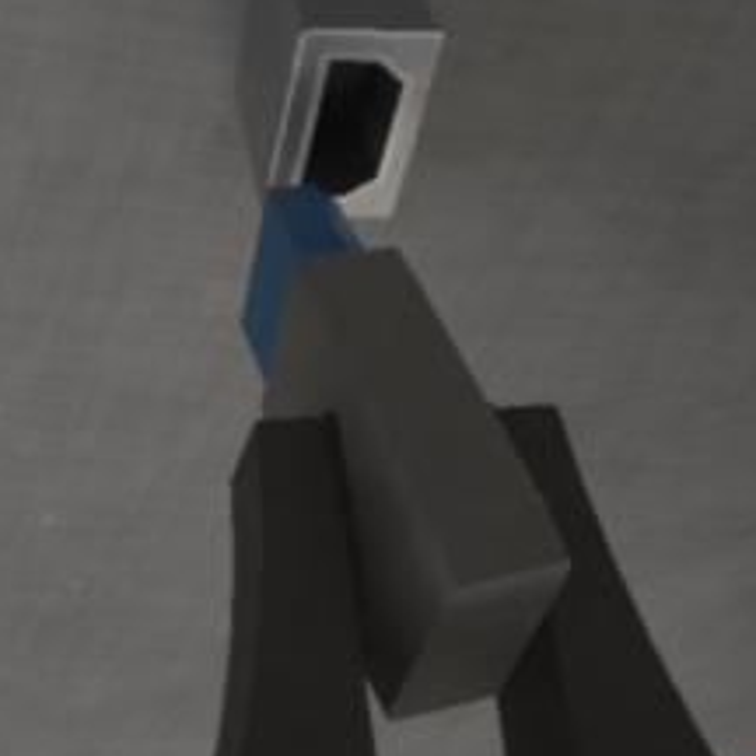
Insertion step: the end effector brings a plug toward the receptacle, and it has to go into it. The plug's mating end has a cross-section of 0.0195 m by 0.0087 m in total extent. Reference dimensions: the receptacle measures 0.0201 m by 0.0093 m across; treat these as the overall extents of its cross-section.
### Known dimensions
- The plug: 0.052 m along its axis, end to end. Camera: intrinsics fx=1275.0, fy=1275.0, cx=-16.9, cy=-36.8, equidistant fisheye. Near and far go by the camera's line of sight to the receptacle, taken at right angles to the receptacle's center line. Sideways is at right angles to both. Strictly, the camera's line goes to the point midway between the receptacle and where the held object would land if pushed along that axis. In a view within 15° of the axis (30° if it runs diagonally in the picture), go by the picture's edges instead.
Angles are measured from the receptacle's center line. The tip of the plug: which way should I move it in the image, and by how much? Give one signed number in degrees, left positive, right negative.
-9°
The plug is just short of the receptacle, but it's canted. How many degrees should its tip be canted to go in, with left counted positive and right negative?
-9°
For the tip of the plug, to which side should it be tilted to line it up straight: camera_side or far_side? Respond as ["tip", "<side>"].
["tip", "camera_side"]
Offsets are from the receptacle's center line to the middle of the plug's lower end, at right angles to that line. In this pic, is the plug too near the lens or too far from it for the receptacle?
Too far
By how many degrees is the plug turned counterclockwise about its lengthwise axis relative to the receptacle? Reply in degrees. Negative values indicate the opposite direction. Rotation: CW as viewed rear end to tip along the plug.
0
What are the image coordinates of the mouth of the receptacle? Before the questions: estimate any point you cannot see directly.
(351, 131)
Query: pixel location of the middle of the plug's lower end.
(290, 254)
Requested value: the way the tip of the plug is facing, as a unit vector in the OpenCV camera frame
[-0.13, -0.46, 0.88]
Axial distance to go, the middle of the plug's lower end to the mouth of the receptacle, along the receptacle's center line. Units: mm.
10.2 mm
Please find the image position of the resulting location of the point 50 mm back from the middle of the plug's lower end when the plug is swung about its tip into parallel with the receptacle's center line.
(377, 666)
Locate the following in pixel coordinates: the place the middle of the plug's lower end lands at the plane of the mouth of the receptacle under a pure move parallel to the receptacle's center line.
(275, 191)
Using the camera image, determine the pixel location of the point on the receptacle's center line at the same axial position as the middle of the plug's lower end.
(371, 193)
